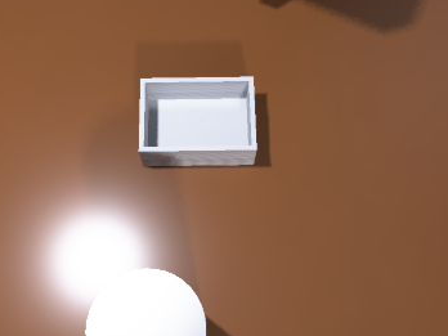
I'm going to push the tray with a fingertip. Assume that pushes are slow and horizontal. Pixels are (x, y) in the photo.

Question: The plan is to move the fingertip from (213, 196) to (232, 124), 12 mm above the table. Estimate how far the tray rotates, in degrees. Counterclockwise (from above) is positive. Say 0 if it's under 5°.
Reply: 48
